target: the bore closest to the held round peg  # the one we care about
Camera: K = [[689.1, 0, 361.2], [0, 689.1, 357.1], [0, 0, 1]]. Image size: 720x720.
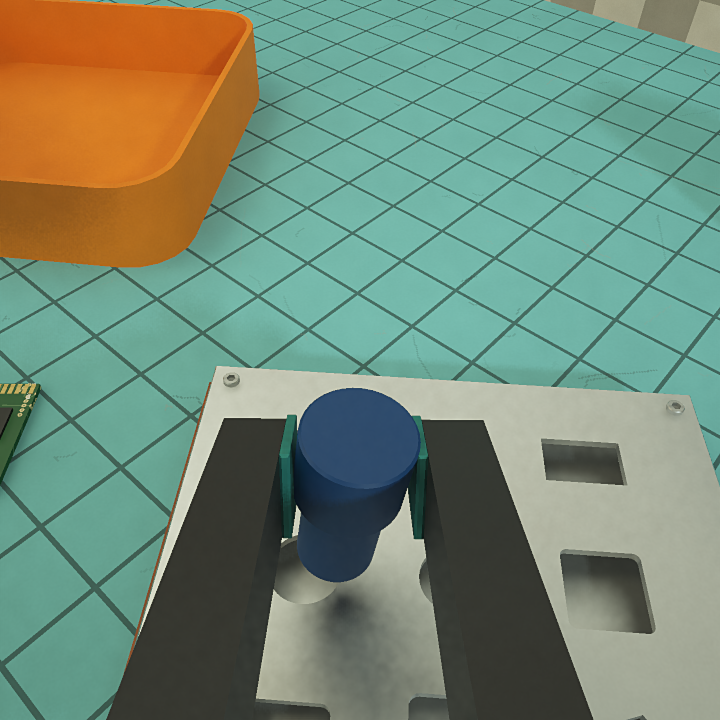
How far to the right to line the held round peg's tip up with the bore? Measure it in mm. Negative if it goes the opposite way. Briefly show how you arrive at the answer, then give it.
Leading end at [335, 547], bore at [305, 567]
Gap along the axis ≈ 11.5 mm
Pushed straight in, it lands at [336, 572]
Its miss has a component of 30.5 px to the right
Scale that way ≈ 4.66 px/mm
Offset = 30.5 / 4.66 = 6.5 mm
=> -6.5
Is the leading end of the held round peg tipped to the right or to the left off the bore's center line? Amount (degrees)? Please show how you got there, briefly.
Leading end at [335, 547]
30 mm back along its center line: [353, 464]
If it were straight, that would be at [332, 462]
The difference has a component of 20.4 px to the right
At about 5.84 px/mm, that's 20.4 / 5.84 = 3.5 mm
Its rear end leans asin(3.5 / 30) = 7° that way, so its leading end points to the left
=> Left, 7 degrees
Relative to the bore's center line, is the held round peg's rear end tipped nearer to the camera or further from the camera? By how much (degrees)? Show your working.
Leading end at [335, 547]
30 mm back along its center line: [353, 464]
If it were straight, that would be at [332, 462]
The difference has a component of 2.5 px nearer to the camera
At about 4.89 px/mm, that's 2.5 / 4.89 = 0.5 mm
Its rear end leans asin(0.5 / 30) = 1° that way, so its leading end points further from the camera
=> Nearer, 1 degree
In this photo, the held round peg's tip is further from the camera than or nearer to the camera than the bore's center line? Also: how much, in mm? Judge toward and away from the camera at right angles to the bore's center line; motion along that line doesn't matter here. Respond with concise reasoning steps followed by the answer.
Leading end at [335, 547], bore at [305, 567]
Gap along the axis ≈ 11.5 mm
Pushed straight in, it lands at [336, 572]
Its miss has a component of 7.8 px nearer to the camera
Scale that way ≈ 4.36 px/mm
Offset = 7.8 / 4.36 = 1.8 mm
=> Nearer, 1.8 mm
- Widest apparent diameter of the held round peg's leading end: 70 px
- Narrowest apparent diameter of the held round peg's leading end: 64 px
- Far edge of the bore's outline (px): [303, 534]
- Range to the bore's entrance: 15.6 cm
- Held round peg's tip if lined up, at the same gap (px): [302, 541]
